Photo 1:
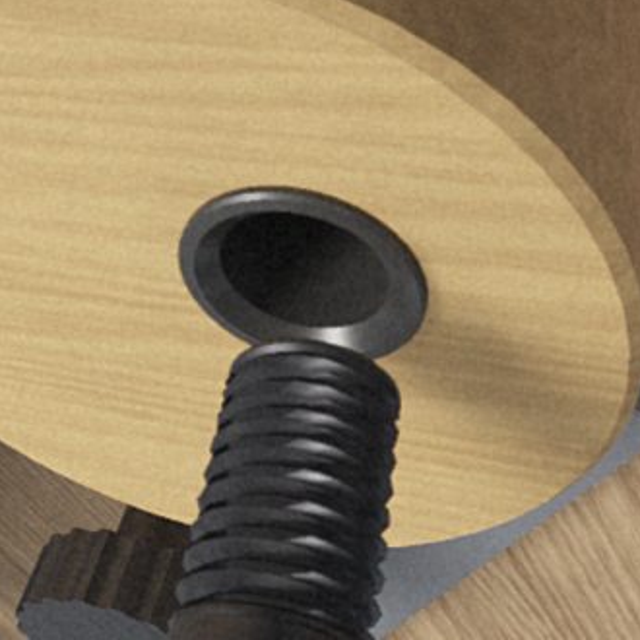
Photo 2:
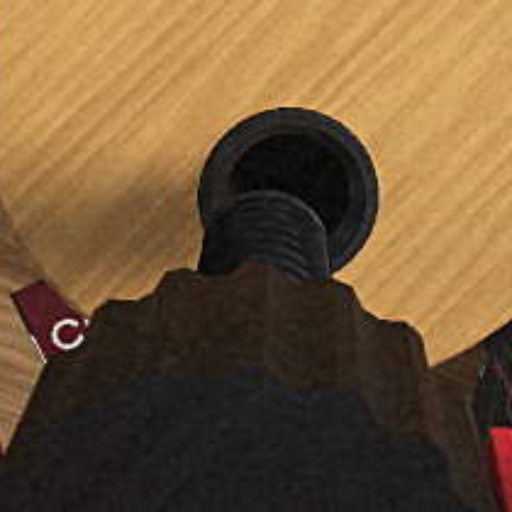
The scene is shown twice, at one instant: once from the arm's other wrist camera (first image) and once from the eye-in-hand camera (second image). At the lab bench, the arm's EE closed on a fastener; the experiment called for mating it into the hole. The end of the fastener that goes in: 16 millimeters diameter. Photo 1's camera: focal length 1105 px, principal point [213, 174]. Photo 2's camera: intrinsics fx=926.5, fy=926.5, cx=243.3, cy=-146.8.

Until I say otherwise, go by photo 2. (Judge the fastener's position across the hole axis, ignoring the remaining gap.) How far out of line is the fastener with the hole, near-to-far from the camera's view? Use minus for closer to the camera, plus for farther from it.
+1 mm
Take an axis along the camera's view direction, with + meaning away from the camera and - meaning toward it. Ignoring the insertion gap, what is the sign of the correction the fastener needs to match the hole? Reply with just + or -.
-
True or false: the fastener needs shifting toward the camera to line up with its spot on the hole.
True
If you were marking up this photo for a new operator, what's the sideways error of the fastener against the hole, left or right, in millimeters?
Left, 4 mm
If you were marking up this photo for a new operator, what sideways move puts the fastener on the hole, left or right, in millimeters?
Right, 4 mm
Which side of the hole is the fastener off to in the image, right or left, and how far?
Left, 4 mm
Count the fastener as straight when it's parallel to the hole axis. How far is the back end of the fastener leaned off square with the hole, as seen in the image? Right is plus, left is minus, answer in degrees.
-6°
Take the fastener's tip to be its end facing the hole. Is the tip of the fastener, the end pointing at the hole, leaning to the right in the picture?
Yes
